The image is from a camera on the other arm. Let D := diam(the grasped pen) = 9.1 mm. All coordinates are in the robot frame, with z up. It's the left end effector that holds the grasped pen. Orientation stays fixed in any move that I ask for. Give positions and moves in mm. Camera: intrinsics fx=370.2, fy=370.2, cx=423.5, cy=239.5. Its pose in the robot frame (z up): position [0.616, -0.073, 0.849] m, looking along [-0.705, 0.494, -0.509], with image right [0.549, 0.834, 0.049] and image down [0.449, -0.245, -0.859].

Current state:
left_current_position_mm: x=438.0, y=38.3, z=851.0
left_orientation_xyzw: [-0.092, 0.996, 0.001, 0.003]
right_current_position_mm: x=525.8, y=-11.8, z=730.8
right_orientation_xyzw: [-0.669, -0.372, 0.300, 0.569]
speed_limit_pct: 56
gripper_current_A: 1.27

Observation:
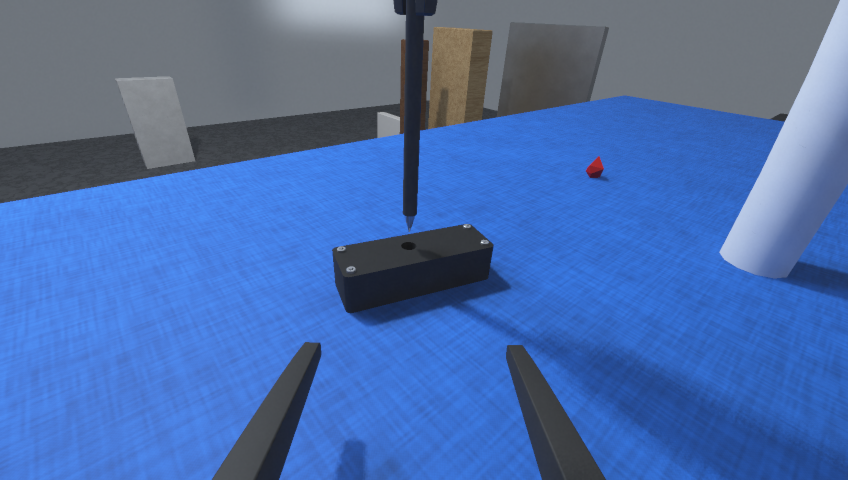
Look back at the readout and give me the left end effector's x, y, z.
x=438.0, y=38.3, z=851.0
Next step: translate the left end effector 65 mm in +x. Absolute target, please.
x=503.0, y=38.3, z=851.0
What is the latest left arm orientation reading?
[-0.092, 0.996, 0.001, 0.003]
